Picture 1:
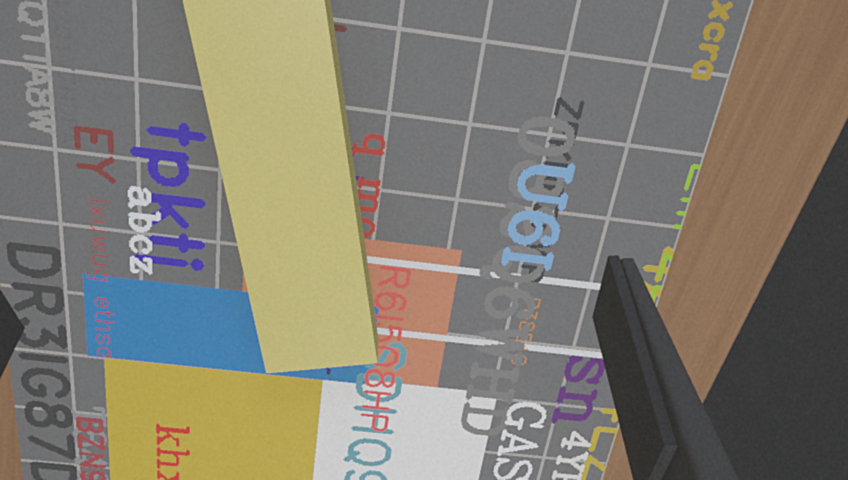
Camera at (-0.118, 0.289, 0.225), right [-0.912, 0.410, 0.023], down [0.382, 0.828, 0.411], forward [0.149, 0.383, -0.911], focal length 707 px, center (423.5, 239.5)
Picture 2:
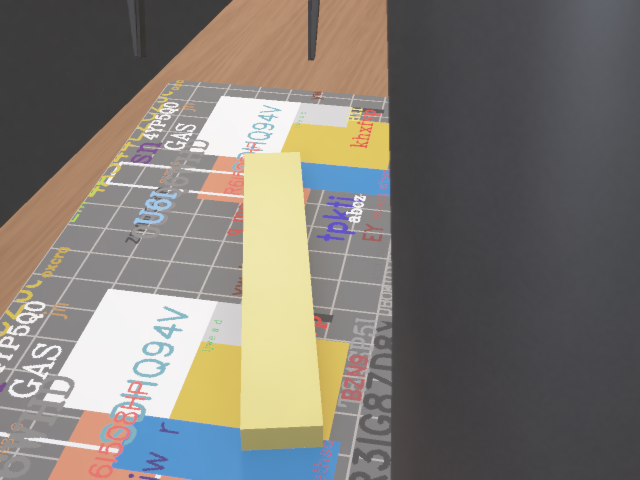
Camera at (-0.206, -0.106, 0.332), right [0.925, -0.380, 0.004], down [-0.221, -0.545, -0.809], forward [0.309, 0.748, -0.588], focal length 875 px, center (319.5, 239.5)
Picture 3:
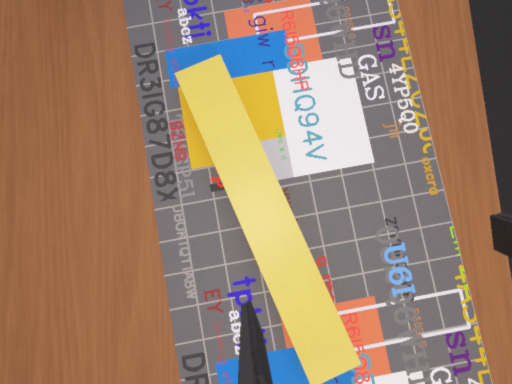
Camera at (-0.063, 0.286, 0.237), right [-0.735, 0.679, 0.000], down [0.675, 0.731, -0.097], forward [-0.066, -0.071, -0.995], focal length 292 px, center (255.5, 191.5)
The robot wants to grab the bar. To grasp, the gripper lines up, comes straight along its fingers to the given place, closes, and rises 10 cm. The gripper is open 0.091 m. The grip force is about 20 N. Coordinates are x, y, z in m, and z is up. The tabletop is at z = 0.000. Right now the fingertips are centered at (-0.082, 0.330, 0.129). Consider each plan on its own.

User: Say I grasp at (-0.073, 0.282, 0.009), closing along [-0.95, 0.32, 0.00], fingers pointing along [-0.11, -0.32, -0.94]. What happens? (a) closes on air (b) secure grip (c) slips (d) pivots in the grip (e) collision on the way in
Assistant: b

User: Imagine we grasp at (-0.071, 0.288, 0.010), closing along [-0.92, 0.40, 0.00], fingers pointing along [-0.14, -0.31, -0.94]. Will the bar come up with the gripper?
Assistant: Yes

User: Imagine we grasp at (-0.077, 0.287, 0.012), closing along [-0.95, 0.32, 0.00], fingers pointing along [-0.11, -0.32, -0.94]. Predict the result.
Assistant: It's held firmly, and lifts cleanly.

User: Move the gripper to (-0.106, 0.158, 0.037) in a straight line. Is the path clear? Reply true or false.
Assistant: true

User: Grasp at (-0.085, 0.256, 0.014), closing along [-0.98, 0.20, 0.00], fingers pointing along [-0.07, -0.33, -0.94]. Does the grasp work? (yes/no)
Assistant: yes
